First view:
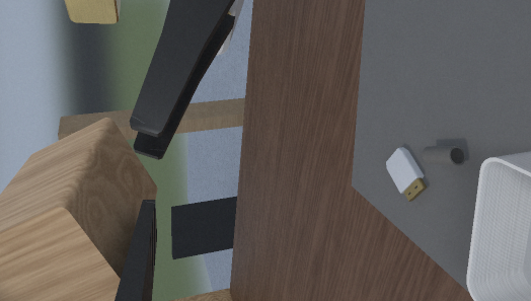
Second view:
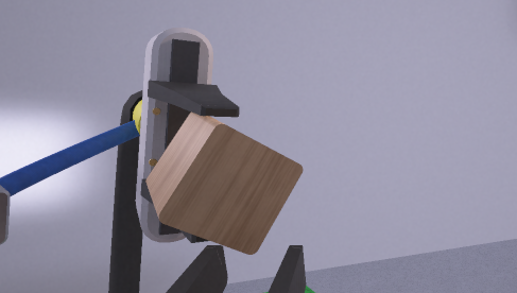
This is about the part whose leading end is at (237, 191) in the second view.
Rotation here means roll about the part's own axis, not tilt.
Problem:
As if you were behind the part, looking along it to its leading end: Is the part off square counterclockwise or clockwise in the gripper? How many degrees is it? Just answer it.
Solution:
28° counterclockwise
